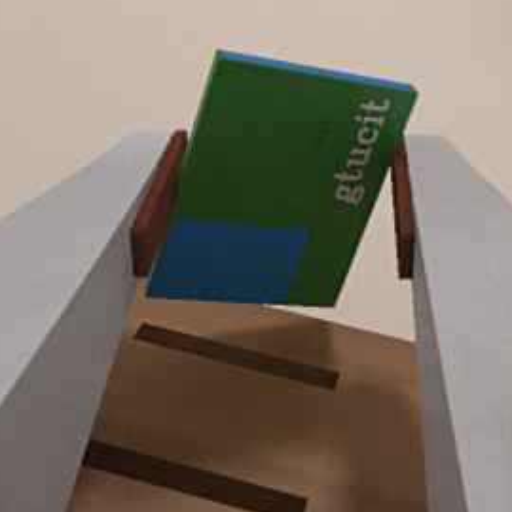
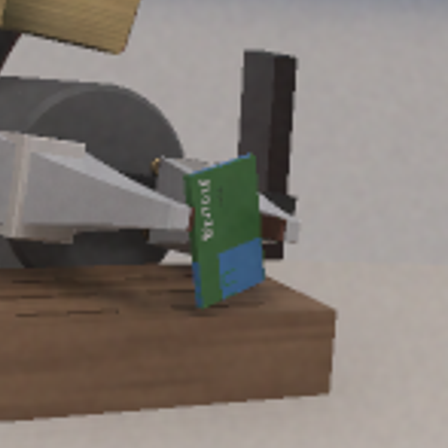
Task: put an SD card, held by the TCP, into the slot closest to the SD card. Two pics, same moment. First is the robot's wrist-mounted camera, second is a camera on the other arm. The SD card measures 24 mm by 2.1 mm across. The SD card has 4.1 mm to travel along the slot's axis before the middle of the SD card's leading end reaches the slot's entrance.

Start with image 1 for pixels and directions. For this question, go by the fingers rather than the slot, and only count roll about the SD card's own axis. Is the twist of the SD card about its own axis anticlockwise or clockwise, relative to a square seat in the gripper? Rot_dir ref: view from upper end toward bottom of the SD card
anticlockwise
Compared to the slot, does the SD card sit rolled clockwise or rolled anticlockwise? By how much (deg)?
anticlockwise, 26.2 degrees
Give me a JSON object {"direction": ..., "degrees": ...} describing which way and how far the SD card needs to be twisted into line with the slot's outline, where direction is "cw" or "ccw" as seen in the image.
{"direction": "cw", "degrees": 26.2}
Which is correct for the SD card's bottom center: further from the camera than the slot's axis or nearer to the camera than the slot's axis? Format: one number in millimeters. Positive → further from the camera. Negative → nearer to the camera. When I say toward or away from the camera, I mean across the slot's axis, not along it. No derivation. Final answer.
4.9
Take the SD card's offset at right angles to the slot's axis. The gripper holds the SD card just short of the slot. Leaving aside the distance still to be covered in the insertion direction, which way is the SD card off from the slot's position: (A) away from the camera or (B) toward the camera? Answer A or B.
A
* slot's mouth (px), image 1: [235, 355]
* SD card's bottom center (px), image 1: [242, 298]
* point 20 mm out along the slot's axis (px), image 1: [256, 209]
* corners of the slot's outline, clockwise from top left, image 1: [142, 322], [339, 372], [335, 390], [132, 338]
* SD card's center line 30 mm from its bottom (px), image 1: [316, 86]
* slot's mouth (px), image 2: [218, 305]
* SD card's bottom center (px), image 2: [231, 294]
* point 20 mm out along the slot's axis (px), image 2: [223, 226]
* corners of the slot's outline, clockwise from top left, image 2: [169, 306], [260, 302], [265, 305], [174, 309]
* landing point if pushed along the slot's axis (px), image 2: [230, 310]
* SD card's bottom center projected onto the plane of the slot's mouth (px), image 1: [238, 325]
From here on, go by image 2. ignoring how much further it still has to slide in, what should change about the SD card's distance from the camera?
make it farther
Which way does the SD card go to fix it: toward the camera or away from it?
Away from the camera, 3.8 mm.
